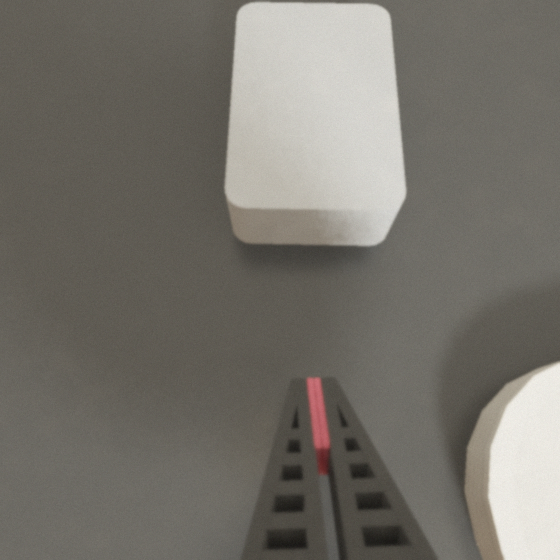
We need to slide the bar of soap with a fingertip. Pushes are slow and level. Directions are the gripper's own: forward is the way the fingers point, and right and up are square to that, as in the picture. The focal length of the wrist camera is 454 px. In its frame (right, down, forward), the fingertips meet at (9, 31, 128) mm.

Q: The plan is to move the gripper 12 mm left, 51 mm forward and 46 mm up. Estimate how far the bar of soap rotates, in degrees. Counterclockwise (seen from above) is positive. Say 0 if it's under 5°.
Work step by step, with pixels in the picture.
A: The push goes from (313, 391) to (265, 183).
In the picture, it goes mostly up.
The center of mass is at (311, 121). Projected to the push's height, it's at (312, 116).
The push's line passes left of the center of mass.
Pushing up, left of the center of mass, turns it clockwise.
Answer: -8

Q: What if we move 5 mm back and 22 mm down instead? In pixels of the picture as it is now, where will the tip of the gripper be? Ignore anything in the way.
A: (313, 460)
